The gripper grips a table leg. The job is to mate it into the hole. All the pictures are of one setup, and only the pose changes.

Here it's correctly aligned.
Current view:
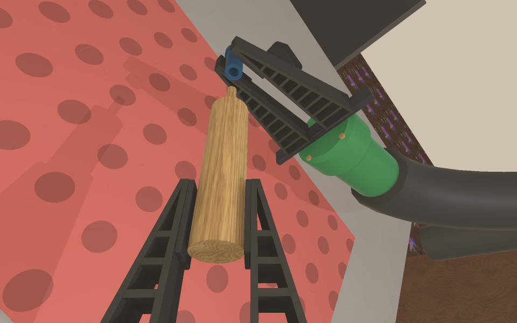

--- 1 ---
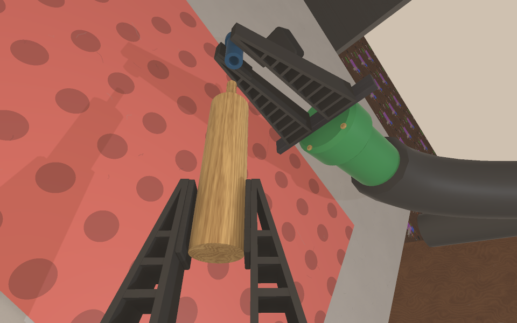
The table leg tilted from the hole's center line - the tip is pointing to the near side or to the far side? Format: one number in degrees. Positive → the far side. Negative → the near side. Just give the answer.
0

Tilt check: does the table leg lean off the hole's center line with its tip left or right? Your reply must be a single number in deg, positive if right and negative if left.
0

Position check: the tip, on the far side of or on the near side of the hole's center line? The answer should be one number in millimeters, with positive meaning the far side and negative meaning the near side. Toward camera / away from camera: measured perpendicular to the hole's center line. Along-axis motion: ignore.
1.6
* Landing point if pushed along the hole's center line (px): (233, 63)

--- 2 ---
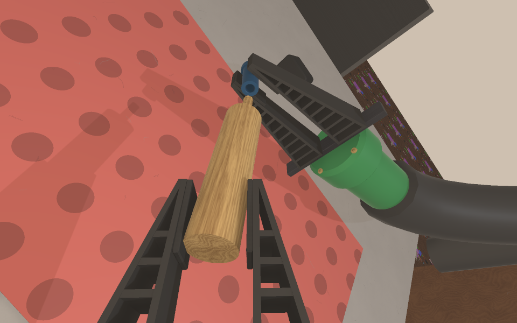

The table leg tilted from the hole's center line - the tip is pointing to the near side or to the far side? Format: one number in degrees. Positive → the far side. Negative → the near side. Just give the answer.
3

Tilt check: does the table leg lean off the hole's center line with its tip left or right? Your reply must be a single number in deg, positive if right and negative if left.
6

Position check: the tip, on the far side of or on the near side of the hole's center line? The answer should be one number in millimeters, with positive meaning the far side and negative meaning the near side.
-3.4
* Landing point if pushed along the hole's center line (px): (249, 84)

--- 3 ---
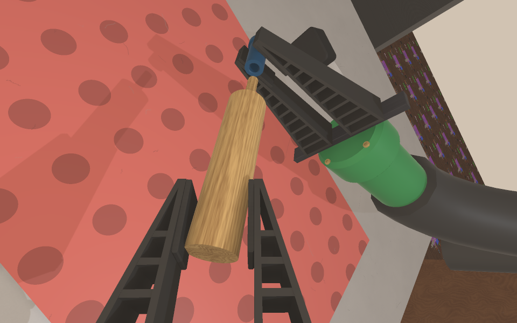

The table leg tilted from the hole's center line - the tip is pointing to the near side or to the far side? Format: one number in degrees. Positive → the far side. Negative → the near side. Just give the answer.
0

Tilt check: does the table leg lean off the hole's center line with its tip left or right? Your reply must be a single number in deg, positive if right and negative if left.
0

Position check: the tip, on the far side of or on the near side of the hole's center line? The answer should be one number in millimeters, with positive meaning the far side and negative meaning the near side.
-0.5
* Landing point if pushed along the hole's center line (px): (256, 68)

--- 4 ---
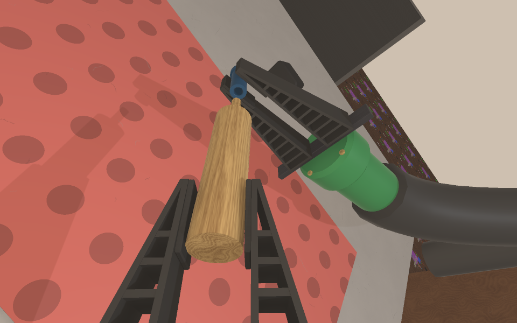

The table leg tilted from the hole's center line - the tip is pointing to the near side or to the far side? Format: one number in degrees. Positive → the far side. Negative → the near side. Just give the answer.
3

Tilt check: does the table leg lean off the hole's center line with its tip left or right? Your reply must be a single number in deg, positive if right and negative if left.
1

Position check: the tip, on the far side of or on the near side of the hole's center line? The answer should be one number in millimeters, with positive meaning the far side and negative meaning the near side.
-5.2
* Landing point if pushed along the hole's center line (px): (238, 85)
